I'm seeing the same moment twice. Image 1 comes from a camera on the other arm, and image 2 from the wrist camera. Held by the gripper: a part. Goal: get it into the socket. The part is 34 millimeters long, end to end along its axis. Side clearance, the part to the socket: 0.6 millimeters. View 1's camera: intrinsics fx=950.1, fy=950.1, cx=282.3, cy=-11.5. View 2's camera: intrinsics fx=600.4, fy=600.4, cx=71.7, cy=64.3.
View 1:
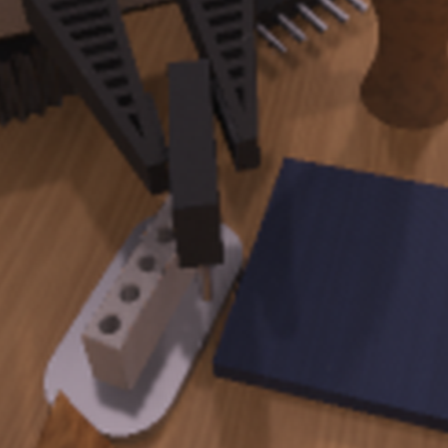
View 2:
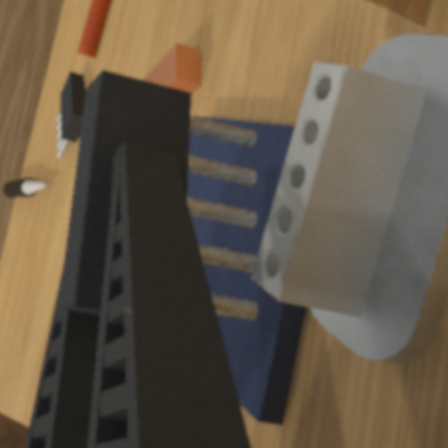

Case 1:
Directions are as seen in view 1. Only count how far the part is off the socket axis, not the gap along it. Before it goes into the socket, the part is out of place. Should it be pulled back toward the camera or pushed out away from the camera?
Pulled back

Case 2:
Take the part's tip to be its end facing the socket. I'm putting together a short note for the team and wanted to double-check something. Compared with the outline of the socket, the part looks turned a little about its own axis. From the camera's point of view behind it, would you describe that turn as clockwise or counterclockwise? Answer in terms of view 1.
Counterclockwise

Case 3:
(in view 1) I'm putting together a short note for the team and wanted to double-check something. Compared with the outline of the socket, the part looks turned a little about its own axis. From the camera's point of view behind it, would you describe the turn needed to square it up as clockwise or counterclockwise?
Clockwise

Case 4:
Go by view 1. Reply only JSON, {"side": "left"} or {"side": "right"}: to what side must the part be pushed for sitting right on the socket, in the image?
{"side": "left"}

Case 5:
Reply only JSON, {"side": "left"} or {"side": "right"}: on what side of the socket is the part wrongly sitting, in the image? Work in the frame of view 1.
{"side": "right"}

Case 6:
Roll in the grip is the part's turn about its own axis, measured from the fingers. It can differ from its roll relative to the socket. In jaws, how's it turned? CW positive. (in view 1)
+12°

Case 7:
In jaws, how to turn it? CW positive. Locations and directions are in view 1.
-12°

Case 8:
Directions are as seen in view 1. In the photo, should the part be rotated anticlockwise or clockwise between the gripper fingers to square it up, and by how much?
It should be rotated 12° anticlockwise between the fingers.
